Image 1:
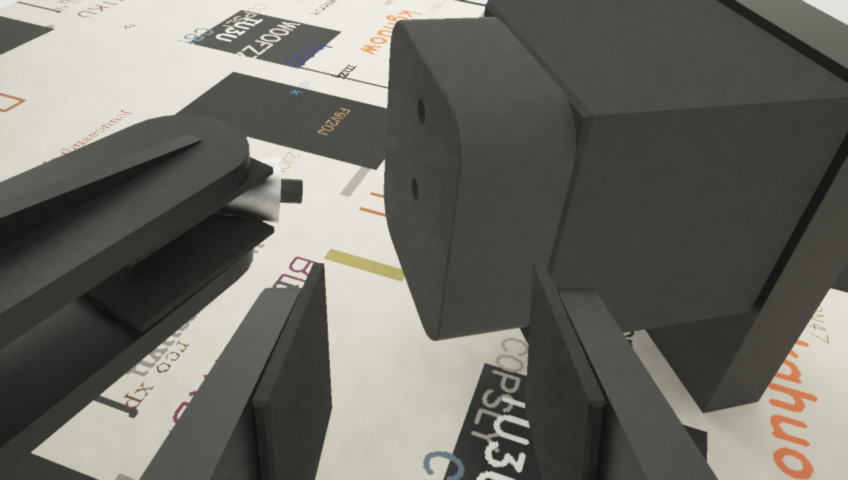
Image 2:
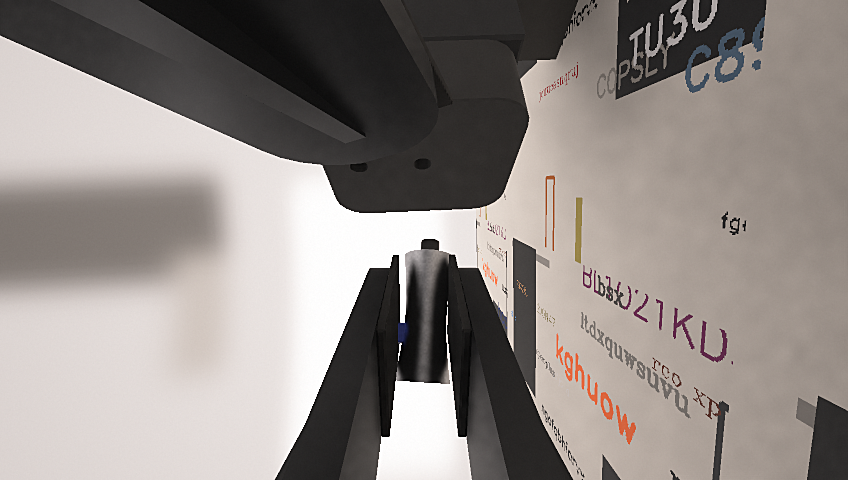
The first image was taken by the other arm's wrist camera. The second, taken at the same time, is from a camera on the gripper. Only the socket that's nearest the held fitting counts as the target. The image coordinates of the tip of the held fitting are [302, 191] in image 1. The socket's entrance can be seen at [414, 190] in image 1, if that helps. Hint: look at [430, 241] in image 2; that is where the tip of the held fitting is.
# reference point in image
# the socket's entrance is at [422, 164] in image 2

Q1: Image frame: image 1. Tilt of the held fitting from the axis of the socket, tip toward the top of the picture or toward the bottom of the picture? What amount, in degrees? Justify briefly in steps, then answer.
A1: Tip at [302, 191]
10 mm back along its center line: [252, 189]
If it were straight, that would be at [252, 196]
The difference has a component of 7.0 px toward the top of the picture
At about 4.89 px/mm, that's 7.0 / 4.89 = 1.4 mm
Its rear end leans asin(1.4 / 10) = 8° that way, so its tip points toward the bottom of the picture
So: Down, 8°
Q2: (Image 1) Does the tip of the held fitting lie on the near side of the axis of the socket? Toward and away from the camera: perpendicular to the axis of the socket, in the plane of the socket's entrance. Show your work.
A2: Image 1: tip at [302, 191], socket at [414, 190]
Image 2: tip at [430, 241], socket at [422, 164]
Let g be the gap along the axis, d the offset away from image 1's camera, and s the offset downward in image 1
s ≈ -2.0 mm
In image 1 it looks 23.5 mm out along the axis: 0.97 g + 0.24 d = 23.5
In image 2 it looks 0.8 mm across the axis (right is positive): 0.56 d + 0.83 s = 0.8
Solving: g = 23.1 mm, d = 4.4 mm
So: No
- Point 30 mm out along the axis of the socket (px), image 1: [270, 204]
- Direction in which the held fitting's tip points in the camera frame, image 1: [0.96, 0.03, 0.26]
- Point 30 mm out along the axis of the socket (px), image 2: [428, 257]
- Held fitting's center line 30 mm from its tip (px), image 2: [423, 353]
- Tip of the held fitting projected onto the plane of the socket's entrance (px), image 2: [425, 173]
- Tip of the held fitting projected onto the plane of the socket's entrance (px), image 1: [409, 181]
